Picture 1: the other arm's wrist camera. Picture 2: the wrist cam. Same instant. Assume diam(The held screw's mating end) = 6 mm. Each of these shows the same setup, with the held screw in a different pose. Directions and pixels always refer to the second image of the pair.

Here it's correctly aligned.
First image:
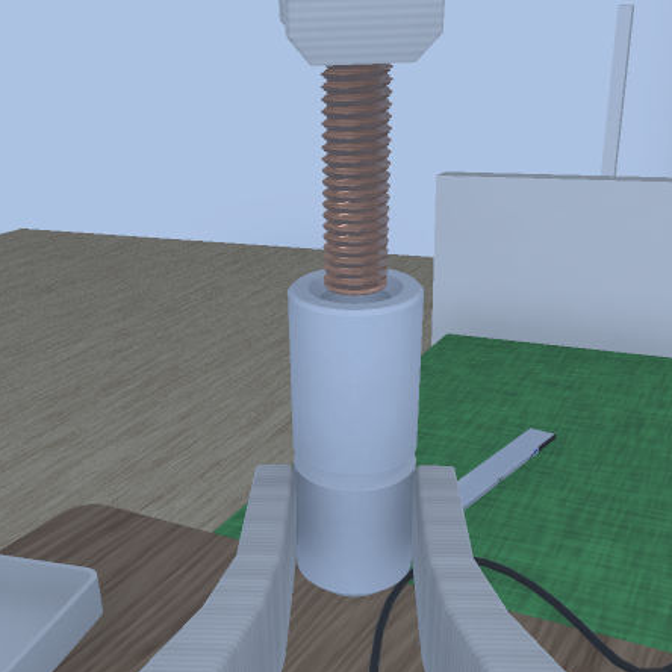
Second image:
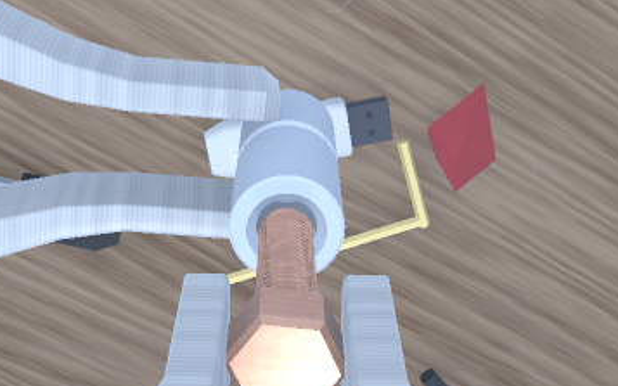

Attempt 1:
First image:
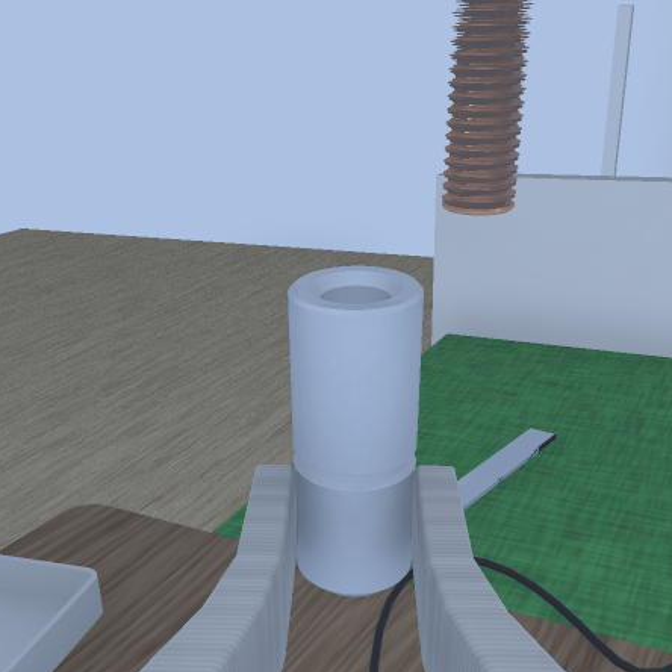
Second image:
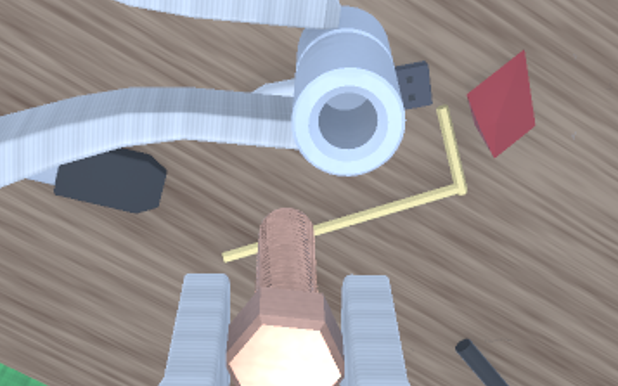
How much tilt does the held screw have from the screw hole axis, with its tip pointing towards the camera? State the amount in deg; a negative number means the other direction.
0
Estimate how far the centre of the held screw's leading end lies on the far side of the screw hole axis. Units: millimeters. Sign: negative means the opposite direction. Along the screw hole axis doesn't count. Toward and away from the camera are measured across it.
9.1
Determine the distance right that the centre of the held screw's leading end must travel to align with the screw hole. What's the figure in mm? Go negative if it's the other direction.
6.6
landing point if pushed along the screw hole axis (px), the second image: (288, 200)

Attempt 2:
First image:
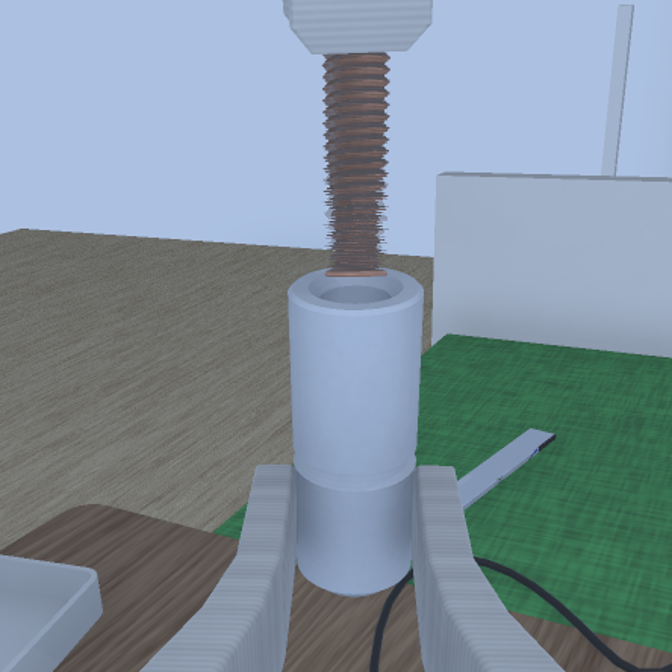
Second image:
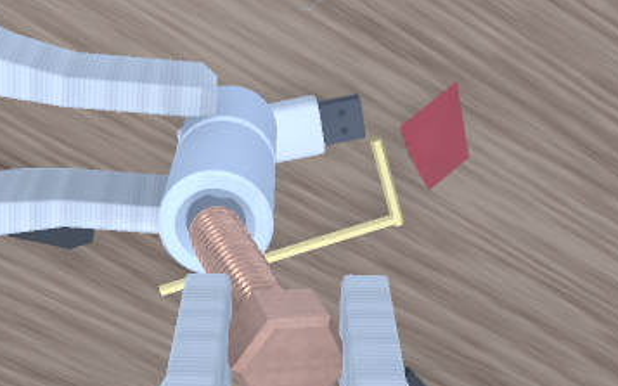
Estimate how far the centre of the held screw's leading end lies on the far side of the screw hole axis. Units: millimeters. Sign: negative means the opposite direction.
0.0
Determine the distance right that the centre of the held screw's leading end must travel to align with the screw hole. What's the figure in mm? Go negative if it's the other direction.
0.0
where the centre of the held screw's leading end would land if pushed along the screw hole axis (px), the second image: (215, 226)

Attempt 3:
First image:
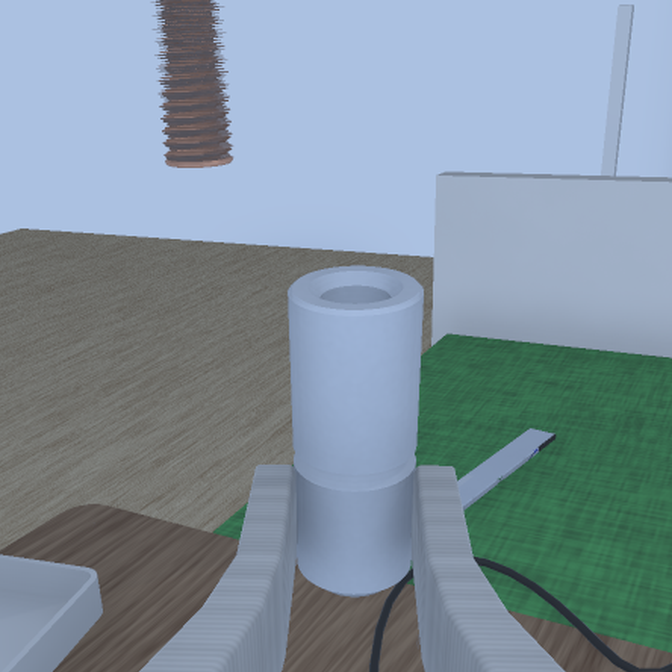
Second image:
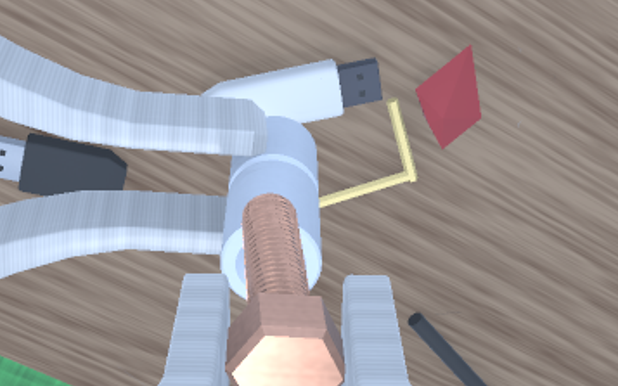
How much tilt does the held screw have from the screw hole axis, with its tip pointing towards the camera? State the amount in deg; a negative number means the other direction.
0
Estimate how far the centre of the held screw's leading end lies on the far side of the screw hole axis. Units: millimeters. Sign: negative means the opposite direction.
-13.4
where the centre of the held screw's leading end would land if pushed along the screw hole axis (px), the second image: (270, 167)
